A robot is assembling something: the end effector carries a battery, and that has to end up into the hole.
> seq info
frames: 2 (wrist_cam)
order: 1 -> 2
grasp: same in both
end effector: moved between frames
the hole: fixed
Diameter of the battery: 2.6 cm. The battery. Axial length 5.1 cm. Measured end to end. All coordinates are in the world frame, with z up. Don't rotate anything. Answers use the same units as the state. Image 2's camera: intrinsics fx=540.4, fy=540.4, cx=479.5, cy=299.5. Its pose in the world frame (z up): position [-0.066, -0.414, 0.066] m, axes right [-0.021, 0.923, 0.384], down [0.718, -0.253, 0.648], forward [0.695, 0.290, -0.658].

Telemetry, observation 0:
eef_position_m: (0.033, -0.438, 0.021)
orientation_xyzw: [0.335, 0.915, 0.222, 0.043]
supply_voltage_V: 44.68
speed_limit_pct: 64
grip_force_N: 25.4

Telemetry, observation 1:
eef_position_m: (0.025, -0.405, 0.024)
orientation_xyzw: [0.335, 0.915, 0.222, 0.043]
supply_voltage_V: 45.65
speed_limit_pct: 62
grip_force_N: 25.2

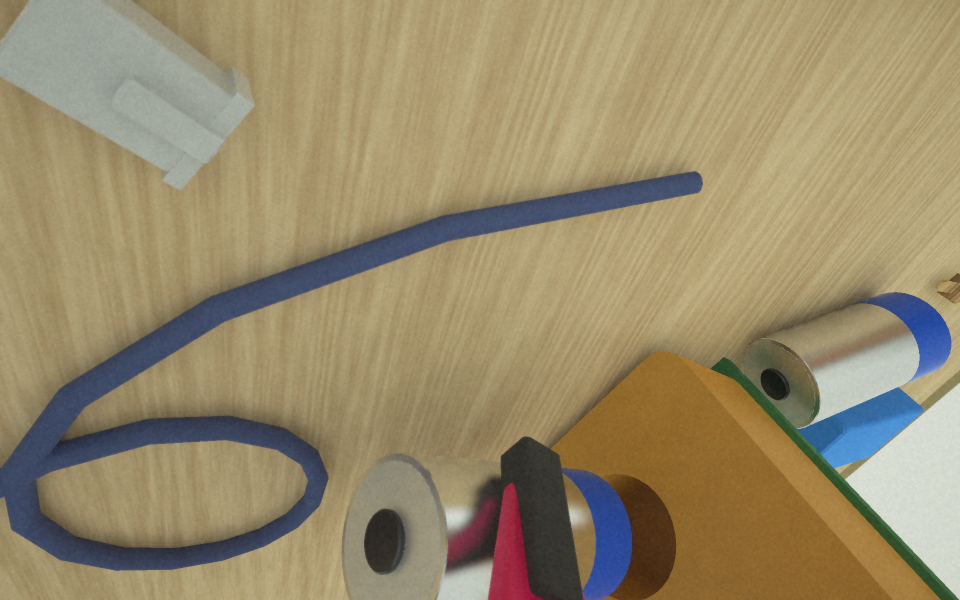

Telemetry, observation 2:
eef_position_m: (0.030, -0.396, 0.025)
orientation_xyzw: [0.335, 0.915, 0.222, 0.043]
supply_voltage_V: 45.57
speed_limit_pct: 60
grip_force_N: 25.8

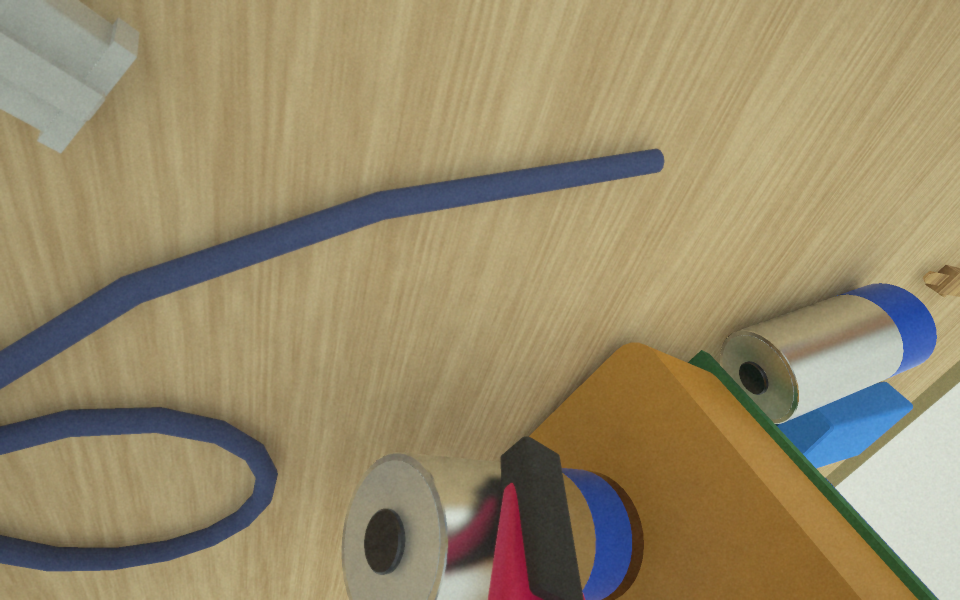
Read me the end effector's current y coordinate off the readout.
-0.396
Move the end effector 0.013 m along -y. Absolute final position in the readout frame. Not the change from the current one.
(0.030, -0.409, 0.025)
